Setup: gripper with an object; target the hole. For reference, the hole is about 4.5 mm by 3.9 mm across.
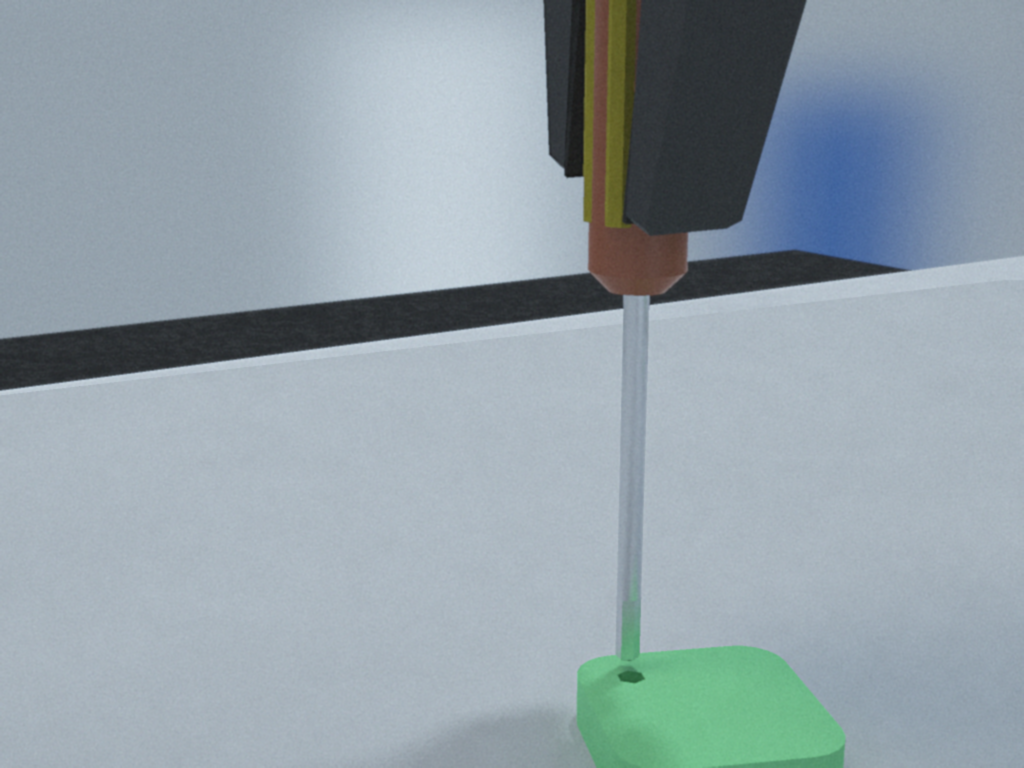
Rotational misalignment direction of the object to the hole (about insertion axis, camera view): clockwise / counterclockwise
counterclockwise

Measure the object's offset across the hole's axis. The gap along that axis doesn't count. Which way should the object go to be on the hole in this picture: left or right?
right

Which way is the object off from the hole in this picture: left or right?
left

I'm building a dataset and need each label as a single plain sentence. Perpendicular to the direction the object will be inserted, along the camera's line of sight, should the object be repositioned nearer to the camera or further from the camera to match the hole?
It should be repositioned nearer to the camera.

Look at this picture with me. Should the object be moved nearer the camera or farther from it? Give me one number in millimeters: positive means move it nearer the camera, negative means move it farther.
+2.6 mm
